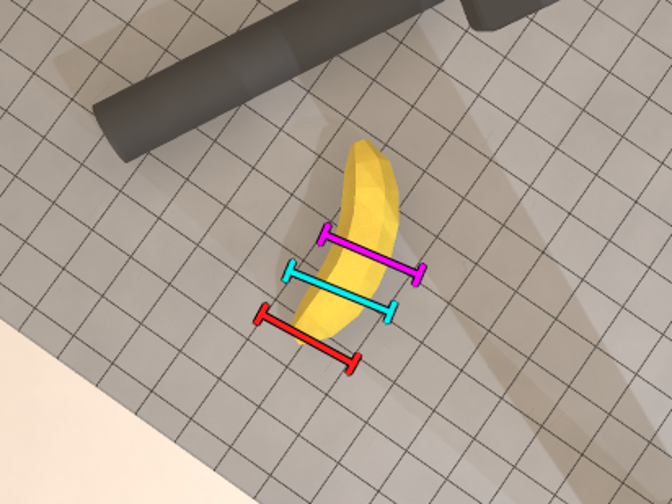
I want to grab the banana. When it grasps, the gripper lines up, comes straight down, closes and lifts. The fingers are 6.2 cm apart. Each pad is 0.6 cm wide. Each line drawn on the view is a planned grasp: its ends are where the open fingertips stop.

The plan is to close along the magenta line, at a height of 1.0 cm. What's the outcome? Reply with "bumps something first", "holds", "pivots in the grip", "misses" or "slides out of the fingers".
holds
